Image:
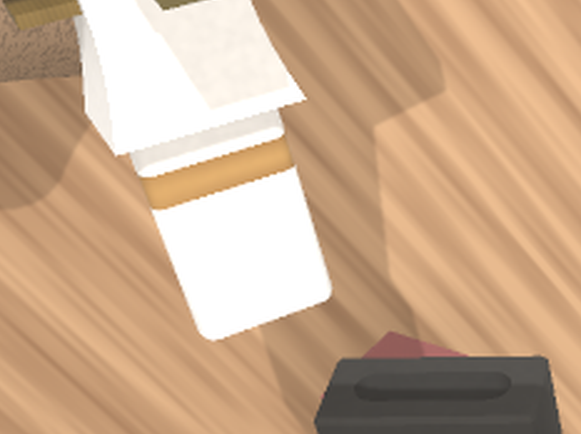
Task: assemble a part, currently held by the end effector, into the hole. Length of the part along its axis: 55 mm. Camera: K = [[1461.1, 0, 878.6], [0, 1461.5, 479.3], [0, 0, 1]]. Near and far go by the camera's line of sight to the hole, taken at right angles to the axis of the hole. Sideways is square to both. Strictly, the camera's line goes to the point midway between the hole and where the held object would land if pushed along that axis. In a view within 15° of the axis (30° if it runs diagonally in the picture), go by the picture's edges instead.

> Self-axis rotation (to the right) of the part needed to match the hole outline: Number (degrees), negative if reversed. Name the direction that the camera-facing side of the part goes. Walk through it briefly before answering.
Across its tip, its midline runs from (206, 336) to (328, 292)
Matched to the hole, that would run from (205, 314) to (331, 313)
So it's rolled about 36° to the right
Final answer: -36
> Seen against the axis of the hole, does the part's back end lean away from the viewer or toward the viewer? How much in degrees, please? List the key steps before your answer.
If it were straight, the part would be seen about 57° from end-on
It's seen about 57° from end-on
Its back end leans 57 - 57 = 0°
Final answer: 0°
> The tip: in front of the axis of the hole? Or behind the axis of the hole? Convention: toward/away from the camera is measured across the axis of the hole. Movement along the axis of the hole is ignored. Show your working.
Tip at (268, 314), hole at (432, 386)
Gap along the axis ≈ 2.4 mm
Pushed straight in, it lands at (277, 338)
Its miss has a component of 83.6 px away from the viewer
Scale that way ≈ 7.82 px/mm
Offset = 83.6 / 7.82 = 10.7 mm
Final answer: Behind
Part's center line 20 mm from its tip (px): (184, 70)
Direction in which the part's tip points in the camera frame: [0.00, 0.73, 0.68]
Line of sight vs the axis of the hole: 53°
